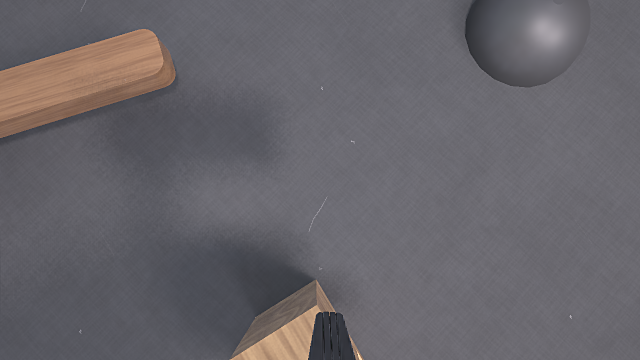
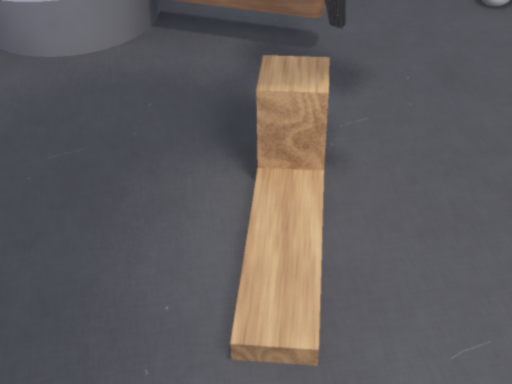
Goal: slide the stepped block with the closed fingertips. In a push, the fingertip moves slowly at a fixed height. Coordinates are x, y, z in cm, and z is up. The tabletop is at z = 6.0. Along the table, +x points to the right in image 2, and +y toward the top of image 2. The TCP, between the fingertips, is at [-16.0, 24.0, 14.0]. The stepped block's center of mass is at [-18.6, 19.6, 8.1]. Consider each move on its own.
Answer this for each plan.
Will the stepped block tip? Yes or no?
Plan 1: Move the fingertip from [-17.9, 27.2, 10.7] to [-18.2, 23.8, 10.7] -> No
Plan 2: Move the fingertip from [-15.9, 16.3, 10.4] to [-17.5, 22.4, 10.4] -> No
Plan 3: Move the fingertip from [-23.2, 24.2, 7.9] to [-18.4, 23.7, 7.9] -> No
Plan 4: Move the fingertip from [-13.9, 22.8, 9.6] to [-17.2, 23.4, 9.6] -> No
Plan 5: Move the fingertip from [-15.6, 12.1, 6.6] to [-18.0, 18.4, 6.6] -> No
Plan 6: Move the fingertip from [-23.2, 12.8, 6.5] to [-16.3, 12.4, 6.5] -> No
